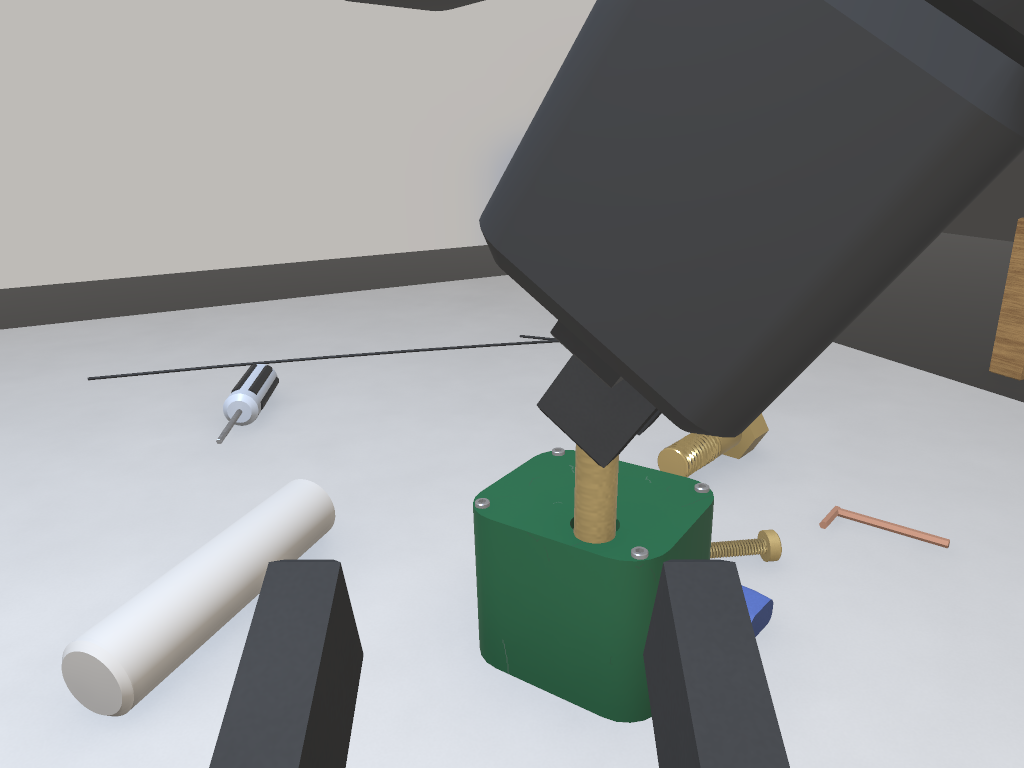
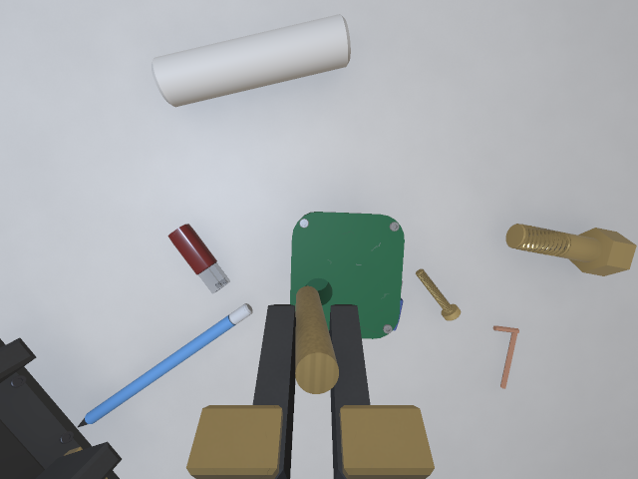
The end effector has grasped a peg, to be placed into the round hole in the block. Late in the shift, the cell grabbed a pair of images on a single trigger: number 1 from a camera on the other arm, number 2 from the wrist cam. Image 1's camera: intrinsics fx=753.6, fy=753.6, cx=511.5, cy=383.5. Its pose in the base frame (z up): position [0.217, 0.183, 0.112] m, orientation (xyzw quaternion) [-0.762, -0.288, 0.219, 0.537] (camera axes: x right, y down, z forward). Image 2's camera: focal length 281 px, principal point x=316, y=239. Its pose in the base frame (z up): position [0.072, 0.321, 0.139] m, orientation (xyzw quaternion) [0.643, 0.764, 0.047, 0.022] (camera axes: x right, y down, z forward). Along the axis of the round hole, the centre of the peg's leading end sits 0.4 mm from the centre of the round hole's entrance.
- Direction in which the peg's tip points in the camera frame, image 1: [0.00, 0.96, 0.29]
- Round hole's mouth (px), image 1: x=595, y=523
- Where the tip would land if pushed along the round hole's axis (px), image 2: x=307, y=297
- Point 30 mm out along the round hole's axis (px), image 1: x=596, y=422
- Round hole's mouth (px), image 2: x=318, y=292
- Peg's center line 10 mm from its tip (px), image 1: x=595, y=498
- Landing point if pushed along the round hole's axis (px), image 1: x=594, y=534
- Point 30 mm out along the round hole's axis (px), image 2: x=321, y=315
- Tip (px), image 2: x=307, y=297
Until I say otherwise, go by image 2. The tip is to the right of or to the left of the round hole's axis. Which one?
Left
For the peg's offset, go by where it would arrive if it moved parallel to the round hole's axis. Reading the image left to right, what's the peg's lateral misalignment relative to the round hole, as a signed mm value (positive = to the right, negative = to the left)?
-5.2 mm
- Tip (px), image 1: x=594, y=533
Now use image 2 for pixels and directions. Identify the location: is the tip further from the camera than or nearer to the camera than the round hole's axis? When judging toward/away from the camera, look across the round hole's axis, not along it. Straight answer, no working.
Further
